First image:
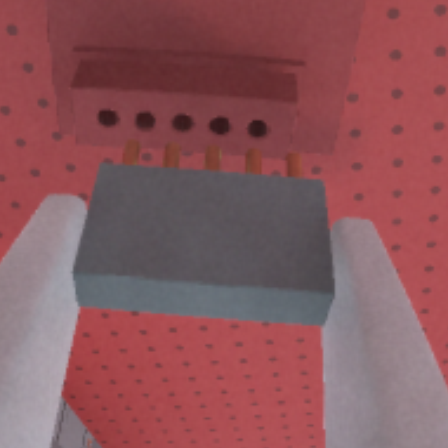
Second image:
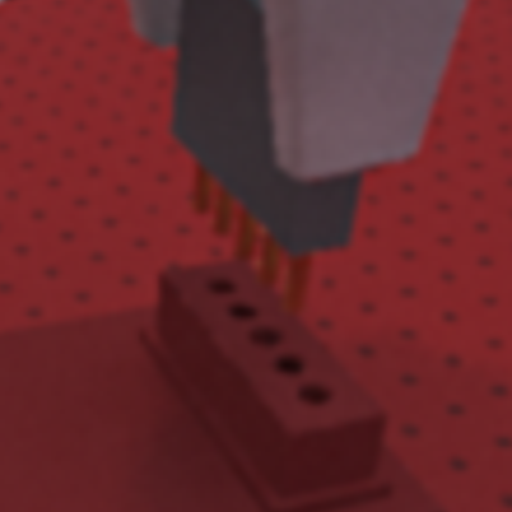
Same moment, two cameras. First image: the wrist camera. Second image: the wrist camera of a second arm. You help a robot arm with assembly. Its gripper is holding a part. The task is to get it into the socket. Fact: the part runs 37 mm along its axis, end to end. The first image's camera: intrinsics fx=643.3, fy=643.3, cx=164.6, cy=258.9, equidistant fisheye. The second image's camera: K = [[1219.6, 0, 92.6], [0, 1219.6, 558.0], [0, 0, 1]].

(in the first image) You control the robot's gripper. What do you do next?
Move the part 6.9 mm left and 1.8 mm farther from the camera. Then push it straight in.
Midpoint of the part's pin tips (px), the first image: [213, 150]
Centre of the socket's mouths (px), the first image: [182, 124]
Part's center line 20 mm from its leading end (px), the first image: [208, 223]
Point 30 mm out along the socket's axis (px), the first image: [168, 223]
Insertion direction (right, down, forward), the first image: [0.10, -0.74, 0.67]
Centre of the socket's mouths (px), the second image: [265, 336]
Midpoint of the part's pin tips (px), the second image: [244, 255]
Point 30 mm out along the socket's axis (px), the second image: [290, 146]
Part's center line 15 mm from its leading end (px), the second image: [256, 159]
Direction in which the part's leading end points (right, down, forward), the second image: [-0.04, 0.75, 0.67]
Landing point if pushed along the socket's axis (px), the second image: [237, 314]
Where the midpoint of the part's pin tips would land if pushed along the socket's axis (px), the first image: [215, 120]
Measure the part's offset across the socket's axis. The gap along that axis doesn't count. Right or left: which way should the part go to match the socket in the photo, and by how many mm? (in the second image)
Right, 4.7 mm
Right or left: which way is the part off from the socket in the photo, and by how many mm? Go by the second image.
Left, 4.7 mm
